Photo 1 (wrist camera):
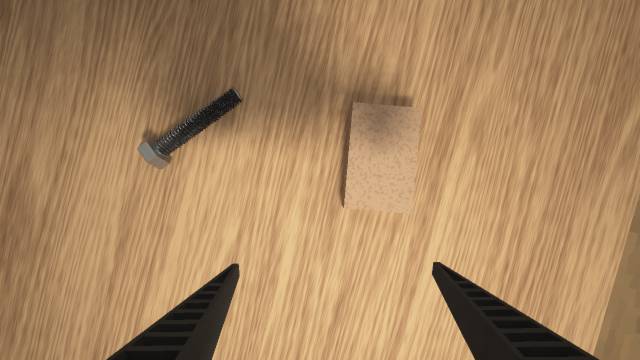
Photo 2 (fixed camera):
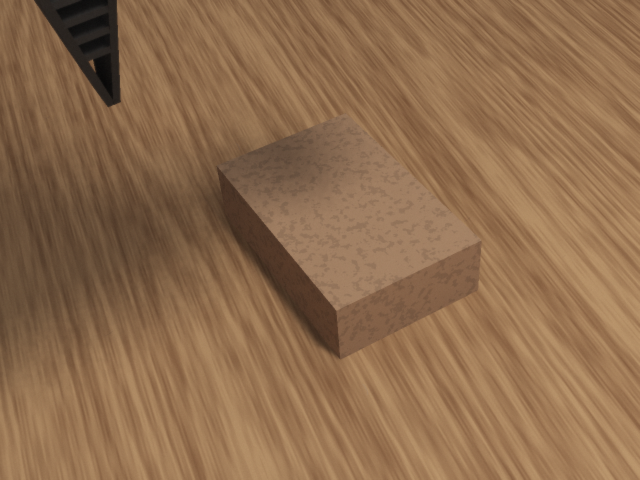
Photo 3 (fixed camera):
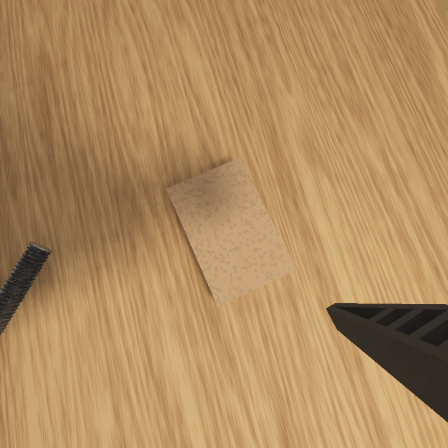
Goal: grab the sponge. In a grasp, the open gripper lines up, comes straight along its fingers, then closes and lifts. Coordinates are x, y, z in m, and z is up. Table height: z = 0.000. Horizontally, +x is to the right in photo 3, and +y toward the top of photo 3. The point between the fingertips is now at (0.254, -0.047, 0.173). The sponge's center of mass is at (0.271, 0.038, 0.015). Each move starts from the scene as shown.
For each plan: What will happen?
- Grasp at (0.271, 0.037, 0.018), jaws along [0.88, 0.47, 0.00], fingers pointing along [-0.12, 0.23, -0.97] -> It's held firmly, and lifts cleanly.
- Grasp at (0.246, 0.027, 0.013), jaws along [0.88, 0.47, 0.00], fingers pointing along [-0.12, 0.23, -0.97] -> A finger hits the sponge on the way in.
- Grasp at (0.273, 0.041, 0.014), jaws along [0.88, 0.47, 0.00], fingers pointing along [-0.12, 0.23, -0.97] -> It's held firmly, and lifts cleanly.
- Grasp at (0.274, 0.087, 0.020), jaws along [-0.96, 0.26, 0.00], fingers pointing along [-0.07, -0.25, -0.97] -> It slips out as the fingers close.
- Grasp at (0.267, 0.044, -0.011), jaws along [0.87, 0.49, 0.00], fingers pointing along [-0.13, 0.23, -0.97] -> A finger hits the table on the way in.
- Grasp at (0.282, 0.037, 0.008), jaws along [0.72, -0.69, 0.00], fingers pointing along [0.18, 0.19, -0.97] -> A finger hits the sponge on the way in.
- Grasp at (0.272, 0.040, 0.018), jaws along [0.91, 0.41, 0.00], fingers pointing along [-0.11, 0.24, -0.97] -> It's held firmly, and lifts cleanly.
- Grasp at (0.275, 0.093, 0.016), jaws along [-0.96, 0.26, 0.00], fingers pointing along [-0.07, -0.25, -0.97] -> It slips out as the fingers close.
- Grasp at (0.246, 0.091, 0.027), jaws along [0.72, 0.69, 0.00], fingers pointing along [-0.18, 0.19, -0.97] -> It slips out as the fingers close.
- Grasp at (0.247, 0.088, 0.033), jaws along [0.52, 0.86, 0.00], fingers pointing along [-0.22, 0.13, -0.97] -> The fingers miss it, and close on air.
